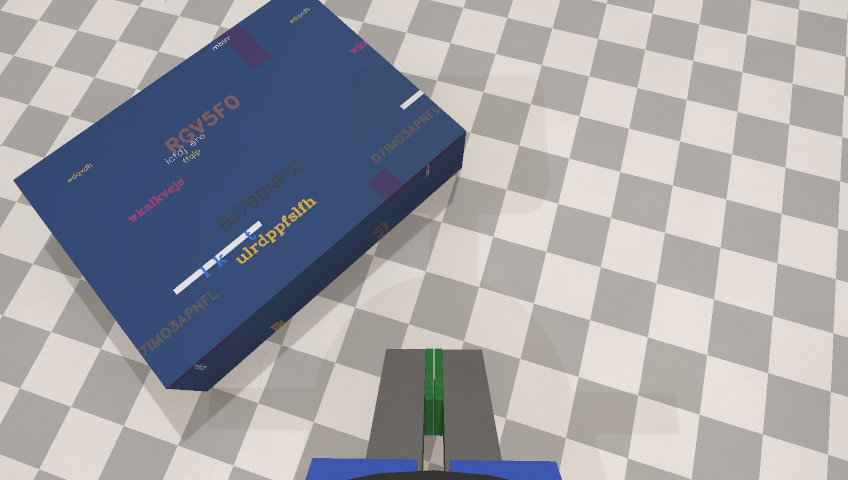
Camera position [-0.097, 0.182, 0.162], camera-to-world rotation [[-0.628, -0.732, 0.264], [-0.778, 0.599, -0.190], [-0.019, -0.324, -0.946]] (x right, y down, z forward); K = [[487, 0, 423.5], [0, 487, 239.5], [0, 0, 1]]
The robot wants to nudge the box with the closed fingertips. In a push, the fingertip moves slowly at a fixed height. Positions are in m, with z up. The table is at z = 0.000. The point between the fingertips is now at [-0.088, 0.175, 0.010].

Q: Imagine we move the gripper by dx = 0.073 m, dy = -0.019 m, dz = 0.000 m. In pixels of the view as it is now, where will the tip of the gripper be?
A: [342, 163]

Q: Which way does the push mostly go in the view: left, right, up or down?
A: up

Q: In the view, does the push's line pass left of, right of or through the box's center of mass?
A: Right of it

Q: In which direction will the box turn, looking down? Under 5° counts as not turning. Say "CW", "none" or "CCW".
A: CCW
